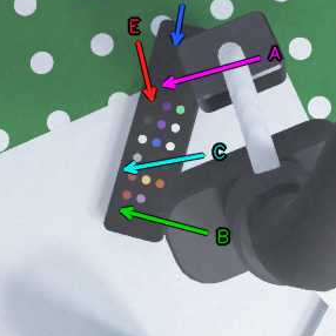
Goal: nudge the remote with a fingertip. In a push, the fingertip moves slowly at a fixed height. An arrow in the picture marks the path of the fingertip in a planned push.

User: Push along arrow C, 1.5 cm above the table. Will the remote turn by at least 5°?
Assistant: Yes
